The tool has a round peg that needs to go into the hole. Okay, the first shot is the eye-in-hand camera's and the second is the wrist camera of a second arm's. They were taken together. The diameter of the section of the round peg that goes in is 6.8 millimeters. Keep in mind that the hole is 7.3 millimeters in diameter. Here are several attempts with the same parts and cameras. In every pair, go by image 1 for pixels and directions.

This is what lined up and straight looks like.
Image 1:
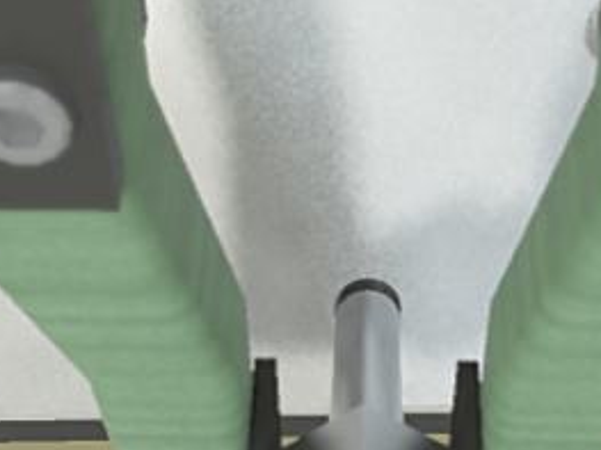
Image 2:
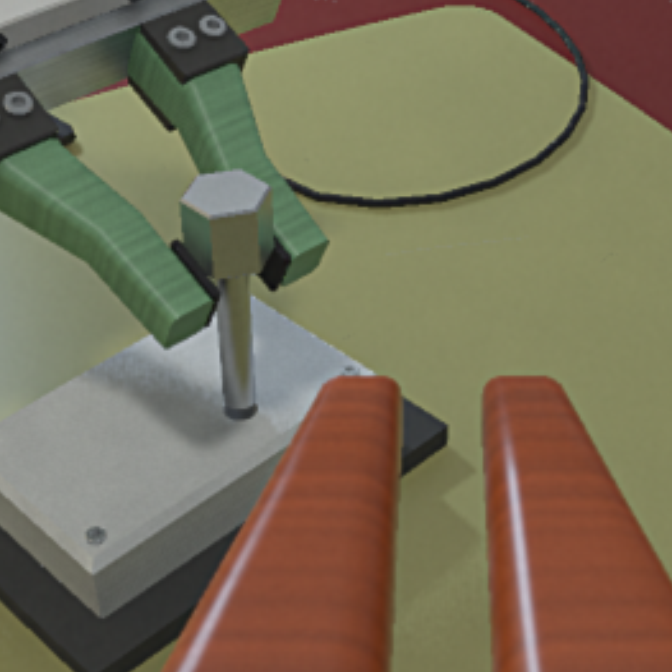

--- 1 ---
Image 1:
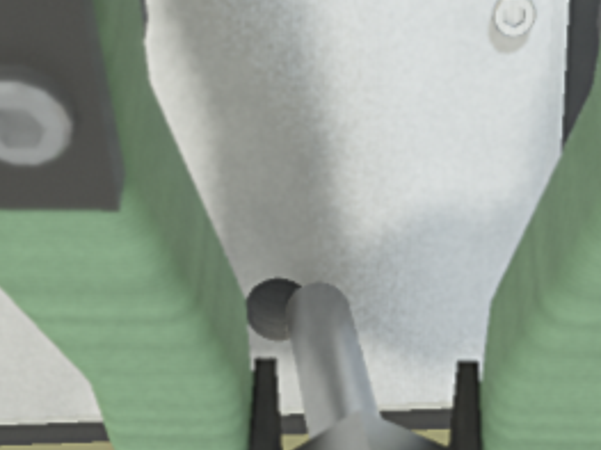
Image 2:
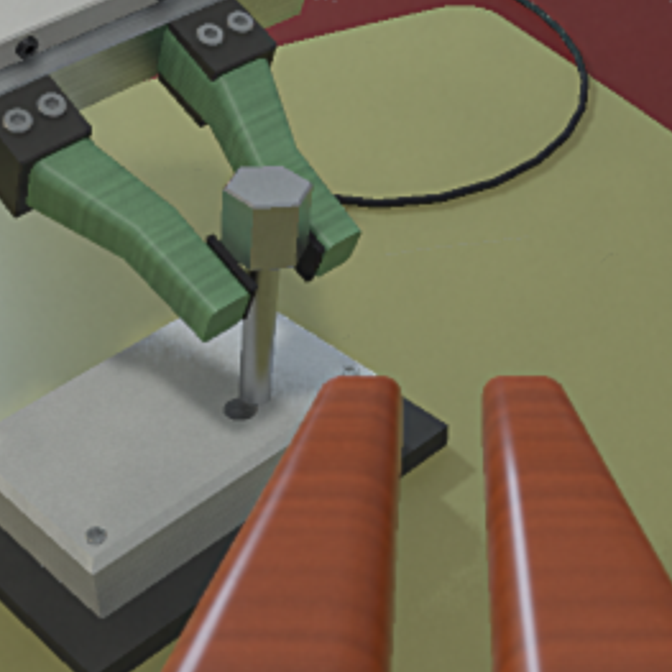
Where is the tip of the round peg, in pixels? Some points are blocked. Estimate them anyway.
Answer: (317, 311)

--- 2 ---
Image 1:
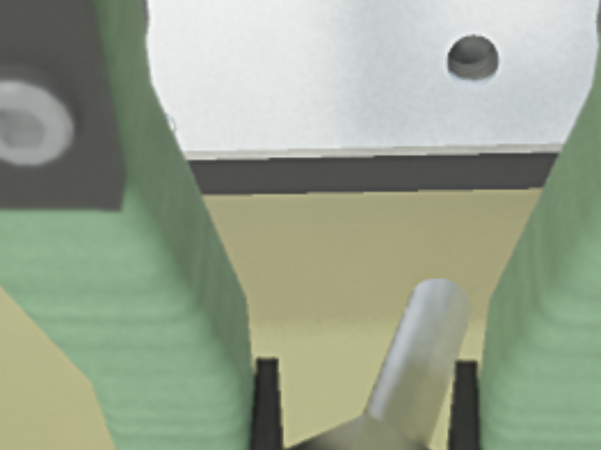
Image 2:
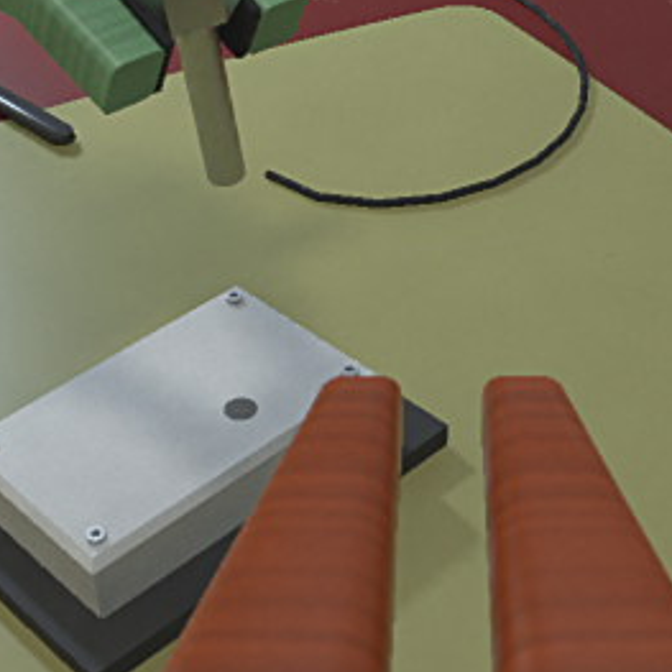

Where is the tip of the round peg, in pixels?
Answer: (440, 306)

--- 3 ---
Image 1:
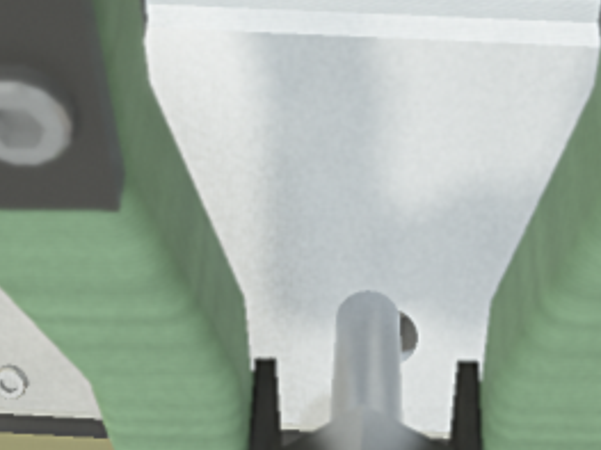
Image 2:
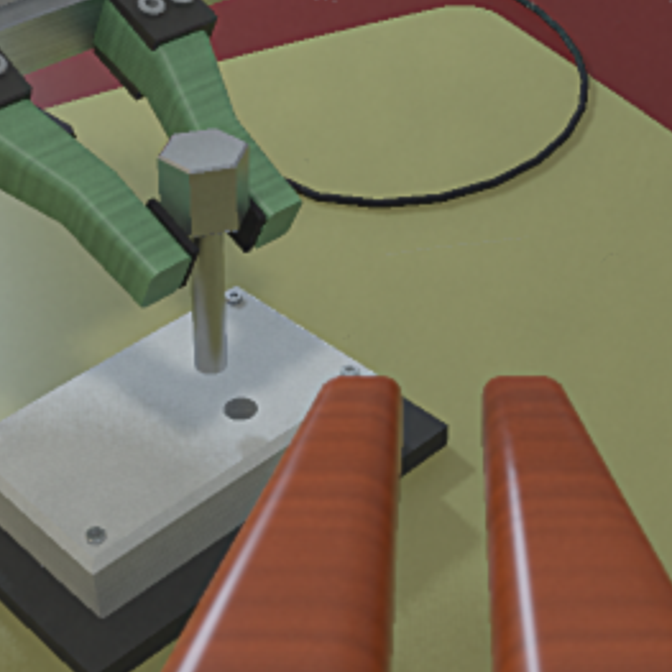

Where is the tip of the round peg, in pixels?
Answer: (367, 319)

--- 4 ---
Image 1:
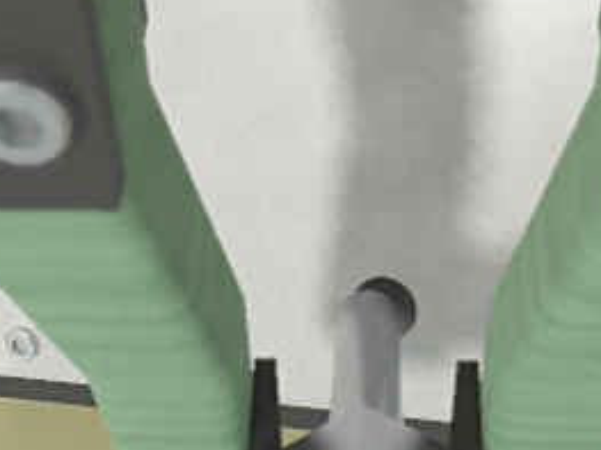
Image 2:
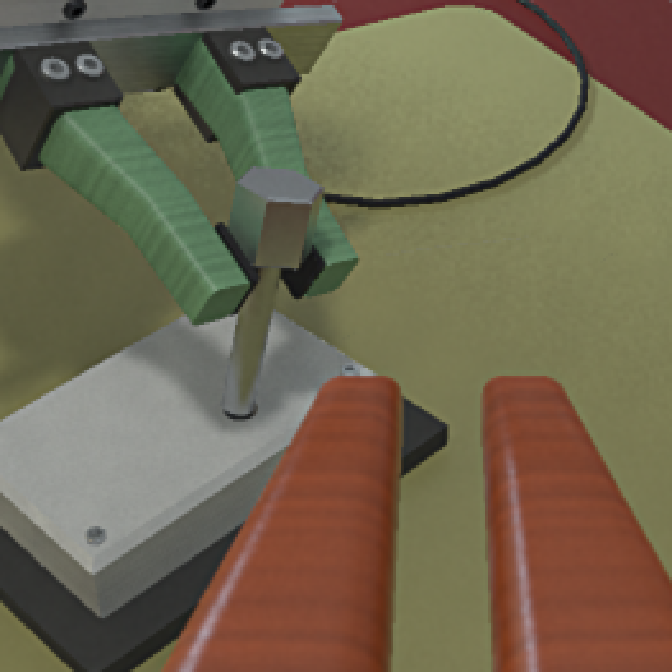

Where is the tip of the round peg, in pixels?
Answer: (367, 319)

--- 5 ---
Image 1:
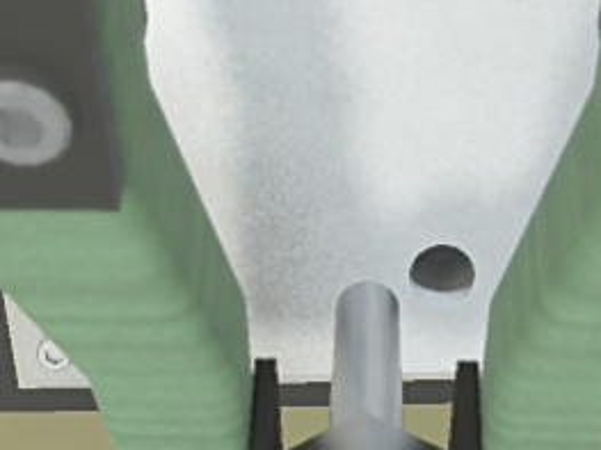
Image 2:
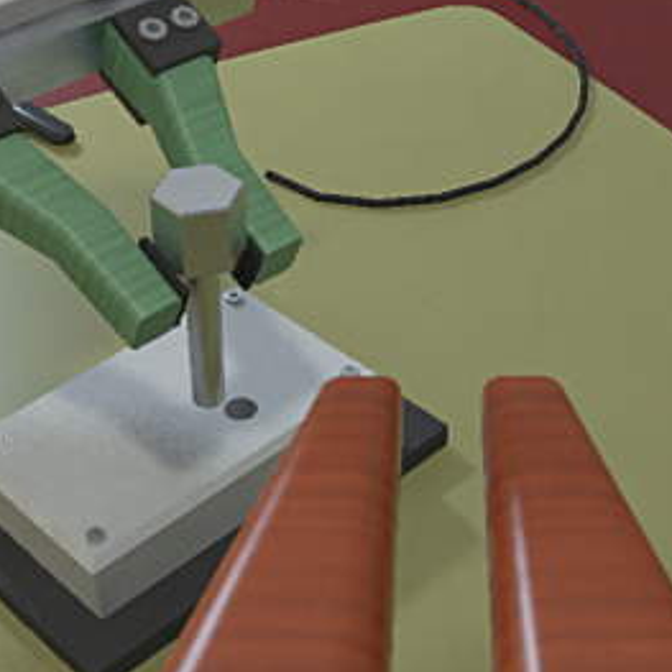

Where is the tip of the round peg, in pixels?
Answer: (367, 309)
